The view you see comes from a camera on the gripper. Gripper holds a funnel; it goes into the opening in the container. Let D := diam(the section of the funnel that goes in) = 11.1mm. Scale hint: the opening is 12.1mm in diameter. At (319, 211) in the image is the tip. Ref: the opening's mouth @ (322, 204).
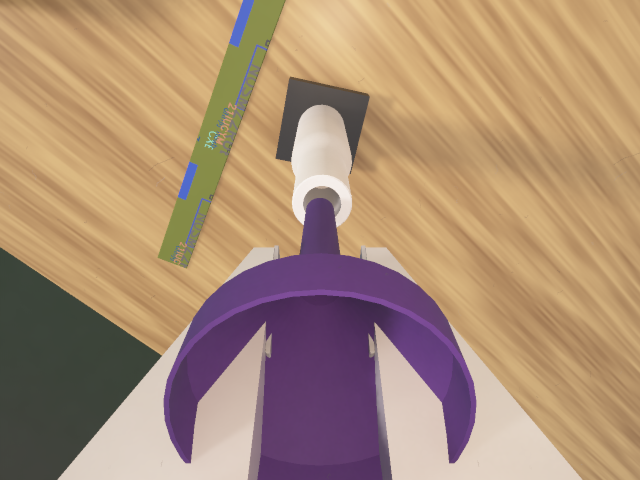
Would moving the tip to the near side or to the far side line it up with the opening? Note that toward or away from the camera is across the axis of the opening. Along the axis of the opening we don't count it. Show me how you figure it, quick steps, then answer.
Tip at (319, 211), opening at (322, 204)
Gap along the axis ≈ 2.2 mm
Pushed straight in, it lands at (319, 208)
Its miss has a component of 4.3 px to the far side
Scale that way ≈ 2.94 px/mm
Offset = 4.3 / 2.94 = 1.5 mm
=> Near side

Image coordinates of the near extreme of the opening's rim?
(322, 185)

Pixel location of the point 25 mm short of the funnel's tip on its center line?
(319, 246)

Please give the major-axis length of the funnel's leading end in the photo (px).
28 px

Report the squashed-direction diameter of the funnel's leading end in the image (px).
26 px

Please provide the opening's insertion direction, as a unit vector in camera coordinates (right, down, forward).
[0.00, -0.43, 0.90]

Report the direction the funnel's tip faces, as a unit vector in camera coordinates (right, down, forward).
[0.00, -0.43, 0.90]
